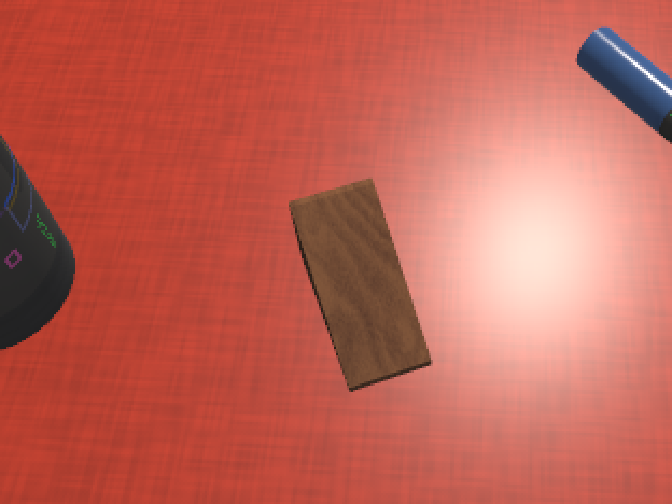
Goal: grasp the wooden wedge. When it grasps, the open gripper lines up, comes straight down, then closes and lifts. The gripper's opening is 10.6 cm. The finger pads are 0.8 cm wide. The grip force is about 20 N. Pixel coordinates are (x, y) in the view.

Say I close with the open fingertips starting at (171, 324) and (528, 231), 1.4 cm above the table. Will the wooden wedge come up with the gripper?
Yes
